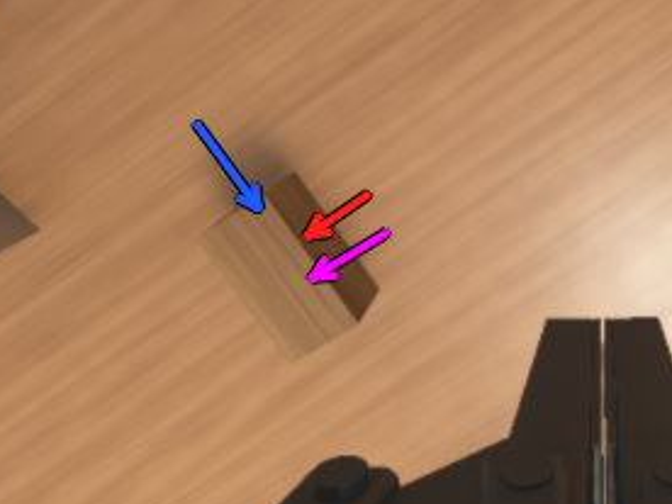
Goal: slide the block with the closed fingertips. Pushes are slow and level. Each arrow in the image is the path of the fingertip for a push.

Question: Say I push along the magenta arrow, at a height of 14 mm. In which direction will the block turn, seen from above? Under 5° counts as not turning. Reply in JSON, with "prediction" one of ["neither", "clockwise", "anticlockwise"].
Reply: {"prediction": "clockwise"}
